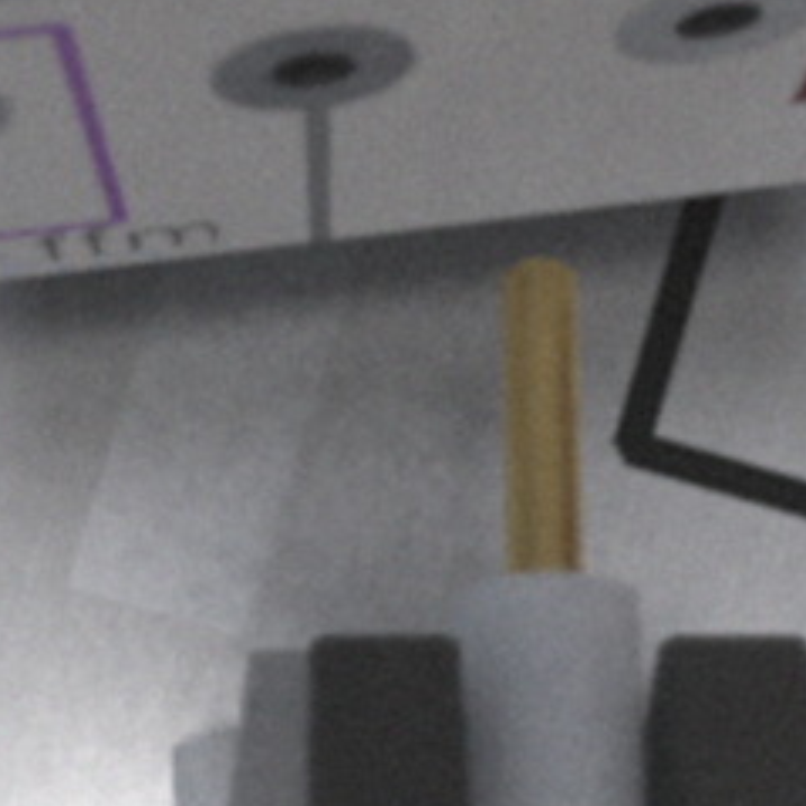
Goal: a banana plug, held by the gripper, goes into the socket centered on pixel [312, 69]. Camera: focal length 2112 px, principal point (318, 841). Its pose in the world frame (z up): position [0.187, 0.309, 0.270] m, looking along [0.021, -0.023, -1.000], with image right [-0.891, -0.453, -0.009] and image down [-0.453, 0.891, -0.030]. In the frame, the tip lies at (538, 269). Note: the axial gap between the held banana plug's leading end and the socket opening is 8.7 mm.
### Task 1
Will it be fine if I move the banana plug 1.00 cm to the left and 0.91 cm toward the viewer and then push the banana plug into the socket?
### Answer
Not yet. Tilt the banana plug's tail end 6 degrees to the right and 9 degrees away from the viewer, pivoting on its tip. Then make that move, and slide it straight in.

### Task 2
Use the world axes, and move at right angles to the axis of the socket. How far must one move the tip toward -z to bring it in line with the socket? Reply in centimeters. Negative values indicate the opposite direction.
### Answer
-0.83

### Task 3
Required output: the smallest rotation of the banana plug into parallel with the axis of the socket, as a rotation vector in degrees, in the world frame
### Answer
[-7, -5, 7]

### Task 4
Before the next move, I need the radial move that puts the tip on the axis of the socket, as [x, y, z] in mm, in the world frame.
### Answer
[8.9, 6.0, 8.3]
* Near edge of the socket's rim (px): (308, 52)
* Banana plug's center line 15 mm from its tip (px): (544, 544)
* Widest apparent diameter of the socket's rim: 89 px
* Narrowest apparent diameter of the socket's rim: 35 px
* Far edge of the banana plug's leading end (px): (538, 281)
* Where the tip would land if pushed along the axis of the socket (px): (518, 107)
